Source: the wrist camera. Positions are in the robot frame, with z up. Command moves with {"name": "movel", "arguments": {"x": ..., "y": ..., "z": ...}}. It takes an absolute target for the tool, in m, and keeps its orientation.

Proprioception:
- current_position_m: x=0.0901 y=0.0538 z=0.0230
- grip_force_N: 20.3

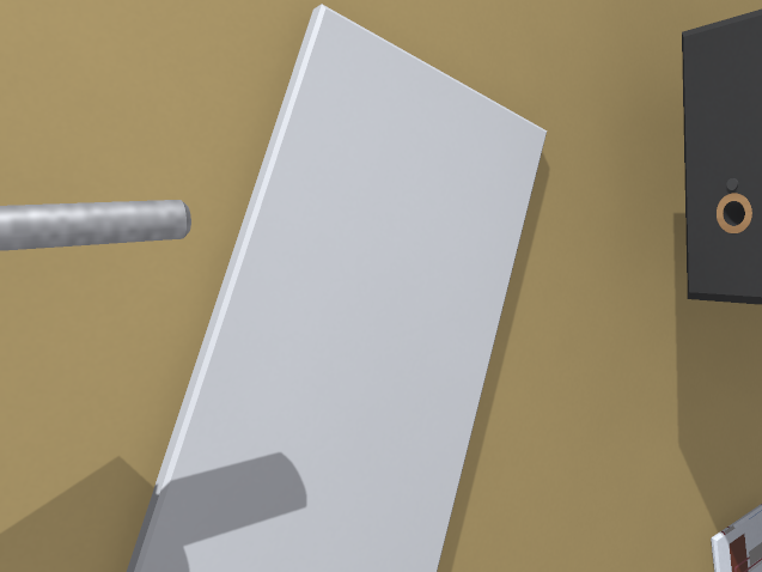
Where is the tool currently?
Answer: x=0.0901 y=0.0538 z=0.0230
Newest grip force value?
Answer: 20.3 N
